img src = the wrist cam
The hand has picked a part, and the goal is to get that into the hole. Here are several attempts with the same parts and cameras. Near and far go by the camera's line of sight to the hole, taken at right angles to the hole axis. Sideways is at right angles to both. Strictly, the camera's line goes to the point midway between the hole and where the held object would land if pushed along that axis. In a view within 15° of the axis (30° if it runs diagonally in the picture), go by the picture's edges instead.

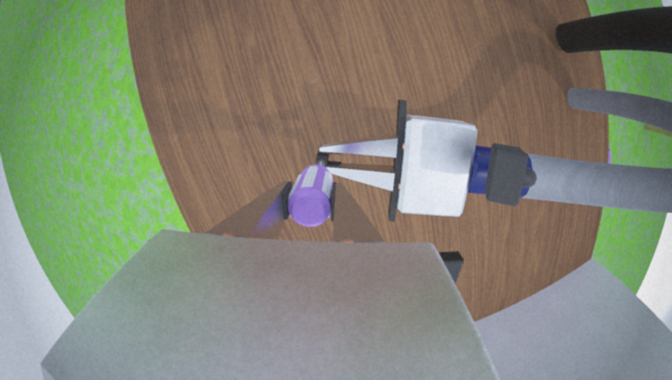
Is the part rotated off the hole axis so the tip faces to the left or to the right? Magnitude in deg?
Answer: 0°
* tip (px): (321, 161)
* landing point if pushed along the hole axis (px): (321, 161)
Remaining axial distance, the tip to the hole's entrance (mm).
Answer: Unclear from this far: about 0 to 9 mm. A closer look would settle it.

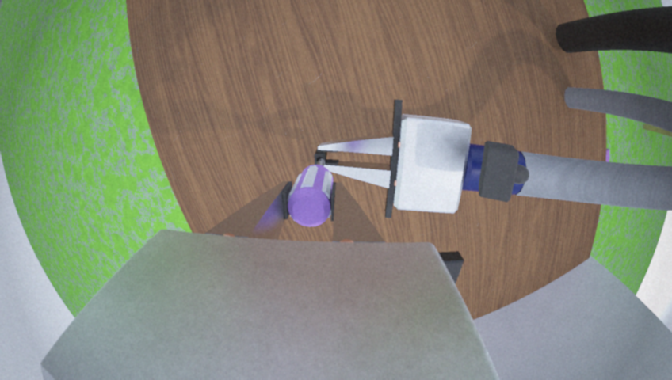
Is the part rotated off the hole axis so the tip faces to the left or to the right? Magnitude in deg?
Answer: 0°
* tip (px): (321, 161)
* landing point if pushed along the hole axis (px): (322, 159)
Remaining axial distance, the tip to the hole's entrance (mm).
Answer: Unclear from this far: about 0 to 17 mm. A closer look would settle it.

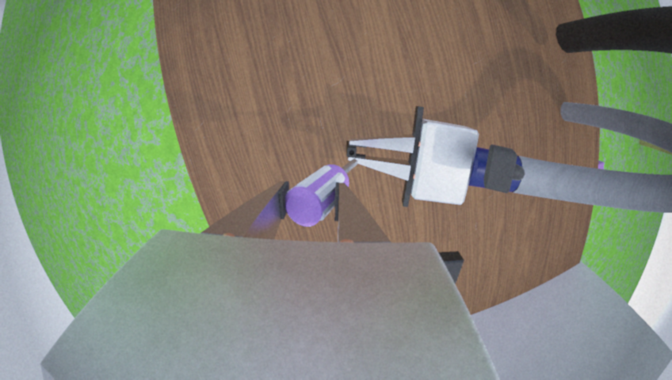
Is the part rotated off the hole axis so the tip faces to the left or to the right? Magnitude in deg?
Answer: 21° right
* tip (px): (354, 161)
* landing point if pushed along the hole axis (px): (352, 149)
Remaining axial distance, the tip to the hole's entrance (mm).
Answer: Unclear when looking along the axis: about 33 to 58 mm. A look from the side would help.

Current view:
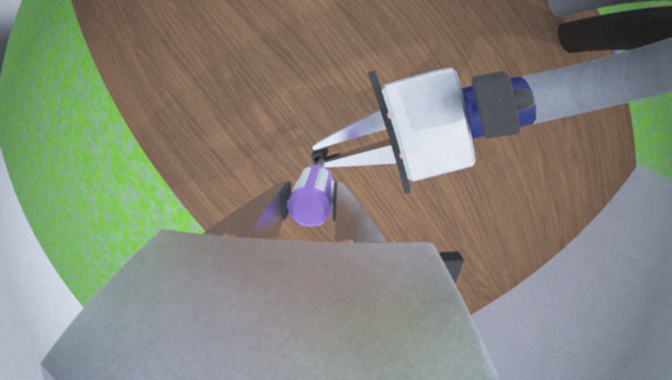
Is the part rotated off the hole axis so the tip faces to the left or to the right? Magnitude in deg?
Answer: 1° left
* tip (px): (321, 161)
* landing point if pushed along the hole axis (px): (321, 161)
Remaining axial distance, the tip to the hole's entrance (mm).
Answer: Unclear from this far: about 0 to 11 mm. A closer look would settle it.

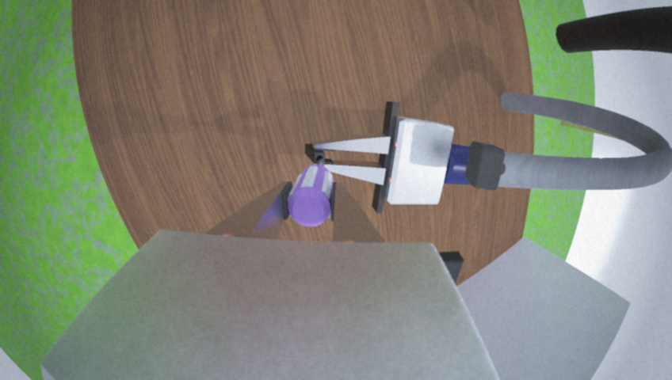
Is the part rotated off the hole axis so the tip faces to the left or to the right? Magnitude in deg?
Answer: 19° right
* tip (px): (321, 161)
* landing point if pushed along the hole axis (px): (321, 161)
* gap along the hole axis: 1 mm
